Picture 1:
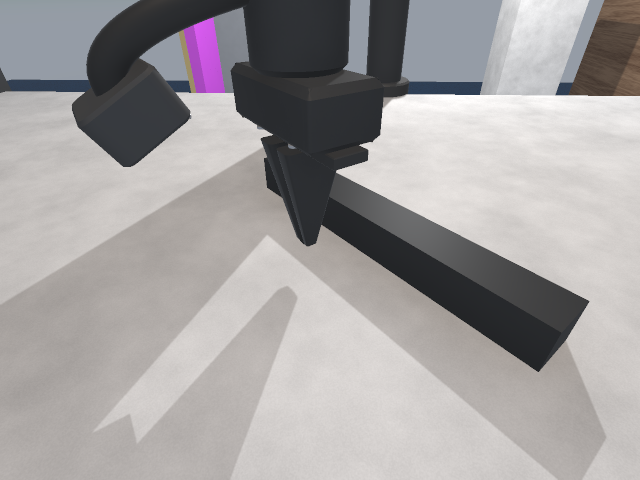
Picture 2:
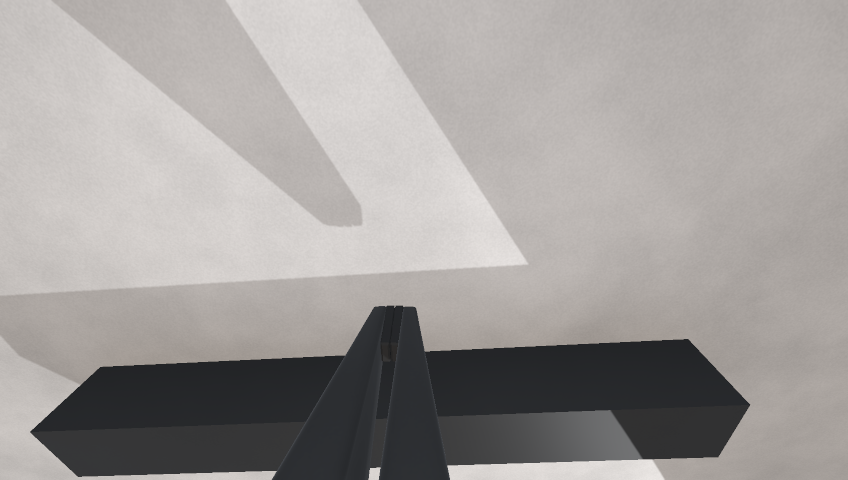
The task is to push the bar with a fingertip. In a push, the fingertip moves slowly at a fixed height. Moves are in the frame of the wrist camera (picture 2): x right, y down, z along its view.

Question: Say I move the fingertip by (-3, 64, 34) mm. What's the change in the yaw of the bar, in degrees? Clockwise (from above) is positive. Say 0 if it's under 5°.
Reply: 12

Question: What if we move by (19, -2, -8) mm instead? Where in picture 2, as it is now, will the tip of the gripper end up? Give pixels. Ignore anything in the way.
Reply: (457, 313)

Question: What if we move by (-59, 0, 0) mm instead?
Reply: (210, 313)

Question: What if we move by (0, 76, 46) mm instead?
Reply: (404, 457)
